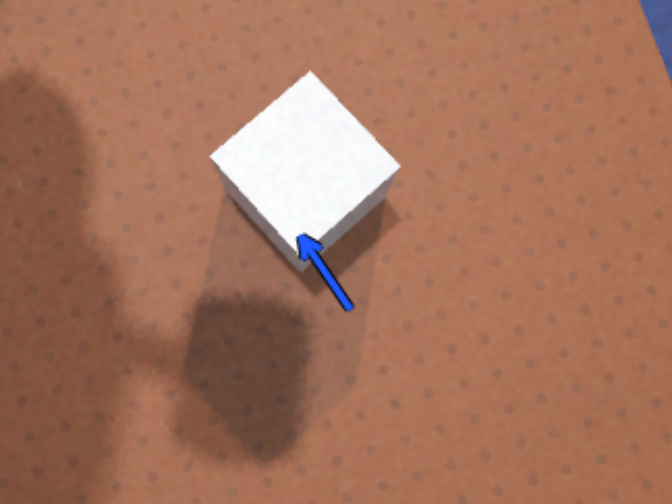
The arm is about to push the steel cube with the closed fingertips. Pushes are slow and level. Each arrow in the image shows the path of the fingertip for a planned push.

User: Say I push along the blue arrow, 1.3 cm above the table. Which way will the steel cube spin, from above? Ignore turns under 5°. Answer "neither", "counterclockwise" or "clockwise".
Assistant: clockwise
